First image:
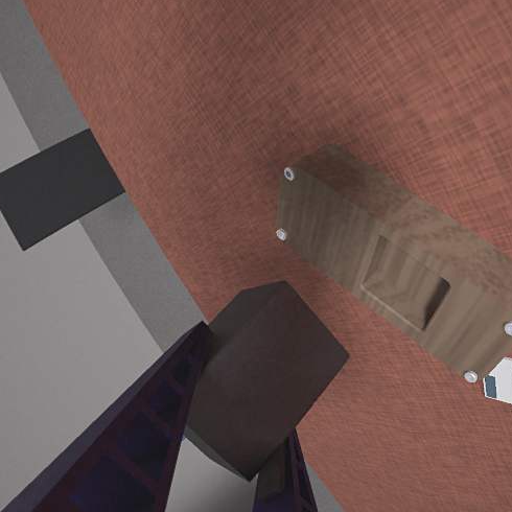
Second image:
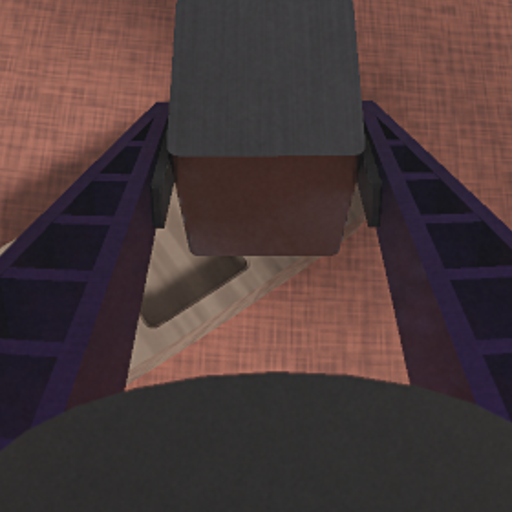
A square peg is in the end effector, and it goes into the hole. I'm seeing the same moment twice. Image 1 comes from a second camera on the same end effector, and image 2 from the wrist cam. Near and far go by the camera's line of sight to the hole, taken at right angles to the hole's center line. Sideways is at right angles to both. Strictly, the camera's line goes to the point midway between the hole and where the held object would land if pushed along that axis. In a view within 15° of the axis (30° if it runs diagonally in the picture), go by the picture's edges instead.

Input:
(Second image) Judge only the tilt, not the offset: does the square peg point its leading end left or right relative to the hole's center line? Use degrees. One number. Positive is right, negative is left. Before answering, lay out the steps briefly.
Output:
Leading end at (264, 187)
50 mm back along its center line: (265, 79)
If it were straight, that would be at (304, 87)
The difference has a component of 39.8 px left
At about 5.23 px/mm, that's 39.8 / 5.23 = 7.6 mm
Its rear end leans asin(7.6 / 50) = 9° that way, so its leading end points right
Final answer: 9

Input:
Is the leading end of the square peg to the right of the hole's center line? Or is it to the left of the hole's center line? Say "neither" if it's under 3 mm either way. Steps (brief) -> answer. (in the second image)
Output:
Leading end at (264, 187), hole at (167, 248)
Gap along the axis ≈ 54.1 mm
Pushed straight in, it lands at (236, 255)
Its miss has a component of 68.6 px right
Scale that way ≈ 3.34 px/mm
Offset = 68.6 / 3.34 = 20.5 mm
Final answer: Right
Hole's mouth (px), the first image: (401, 286)
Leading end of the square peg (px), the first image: (292, 322)
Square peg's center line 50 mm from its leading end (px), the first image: (197, 429)
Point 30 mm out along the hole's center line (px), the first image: (360, 329)
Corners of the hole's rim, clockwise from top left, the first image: (378, 235), (450, 285), (421, 332), (360, 287)
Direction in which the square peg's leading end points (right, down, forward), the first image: [0.61, -0.61, 0.51]
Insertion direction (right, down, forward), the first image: [0.68, -0.49, 0.55]
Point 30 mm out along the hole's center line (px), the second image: (173, 212)
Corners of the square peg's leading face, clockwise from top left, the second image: (194, 123), (334, 123), (340, 255), (188, 256)
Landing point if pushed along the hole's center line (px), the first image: (379, 244)
